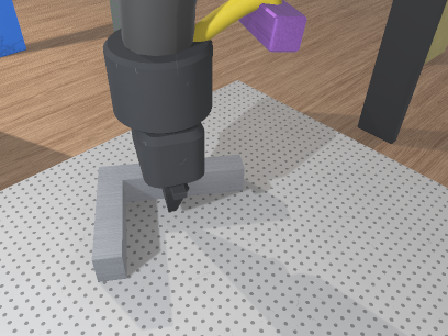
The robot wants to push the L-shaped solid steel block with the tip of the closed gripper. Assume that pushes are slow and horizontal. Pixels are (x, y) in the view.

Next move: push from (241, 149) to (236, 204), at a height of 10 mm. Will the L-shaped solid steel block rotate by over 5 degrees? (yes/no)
yes
